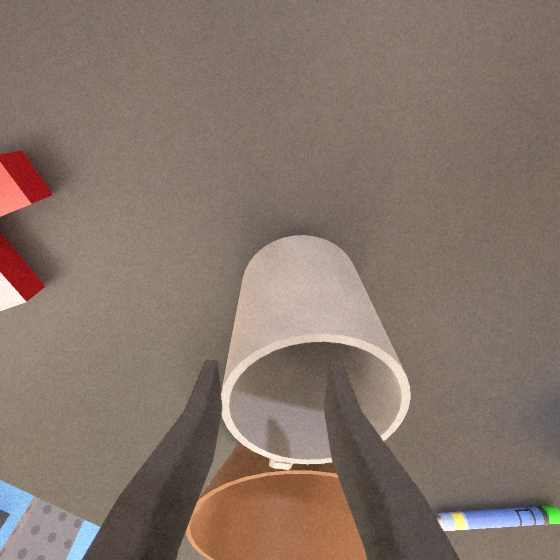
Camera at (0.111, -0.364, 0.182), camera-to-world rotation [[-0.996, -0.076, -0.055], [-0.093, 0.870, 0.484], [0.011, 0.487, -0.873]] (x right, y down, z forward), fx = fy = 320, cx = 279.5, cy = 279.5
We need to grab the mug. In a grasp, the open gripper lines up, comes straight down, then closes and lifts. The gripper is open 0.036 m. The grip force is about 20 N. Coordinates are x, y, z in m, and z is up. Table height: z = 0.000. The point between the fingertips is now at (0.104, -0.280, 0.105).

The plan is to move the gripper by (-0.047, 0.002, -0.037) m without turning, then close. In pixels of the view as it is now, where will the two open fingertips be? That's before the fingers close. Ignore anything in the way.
(337, 332) and (416, 333)

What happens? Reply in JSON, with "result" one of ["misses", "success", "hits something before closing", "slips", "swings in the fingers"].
{"result": "success"}

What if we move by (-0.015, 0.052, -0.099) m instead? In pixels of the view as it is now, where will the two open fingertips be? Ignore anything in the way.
(263, 329) and (315, 330)

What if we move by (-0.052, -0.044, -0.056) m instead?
(360, 221) and (442, 222)

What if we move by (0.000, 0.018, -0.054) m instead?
(236, 329) and (306, 330)
